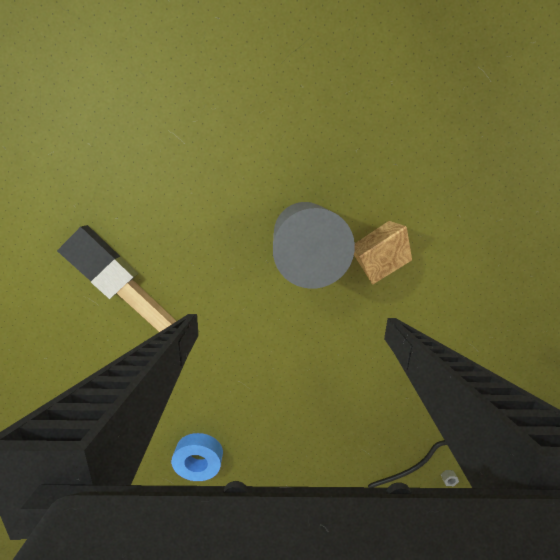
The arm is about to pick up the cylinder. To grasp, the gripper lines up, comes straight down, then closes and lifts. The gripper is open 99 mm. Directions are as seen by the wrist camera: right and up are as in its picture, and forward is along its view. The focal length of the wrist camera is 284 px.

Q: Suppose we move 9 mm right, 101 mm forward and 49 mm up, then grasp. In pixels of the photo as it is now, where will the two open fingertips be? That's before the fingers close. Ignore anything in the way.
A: [241, 251] and [353, 254]

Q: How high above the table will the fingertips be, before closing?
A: 63 mm

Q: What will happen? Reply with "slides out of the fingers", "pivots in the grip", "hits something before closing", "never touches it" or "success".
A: success

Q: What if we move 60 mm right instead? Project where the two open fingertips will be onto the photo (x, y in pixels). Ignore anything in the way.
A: [313, 324] and [499, 328]

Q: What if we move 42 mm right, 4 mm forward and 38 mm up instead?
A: [277, 252] and [459, 256]

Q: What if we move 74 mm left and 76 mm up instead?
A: [56, 180] and [246, 186]

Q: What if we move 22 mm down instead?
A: [198, 367] and [385, 370]

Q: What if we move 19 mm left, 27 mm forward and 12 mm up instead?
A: [180, 298] and [340, 301]

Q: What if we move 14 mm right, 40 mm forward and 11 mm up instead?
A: [235, 298] and [384, 302]

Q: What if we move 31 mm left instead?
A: [139, 324] and [327, 328]
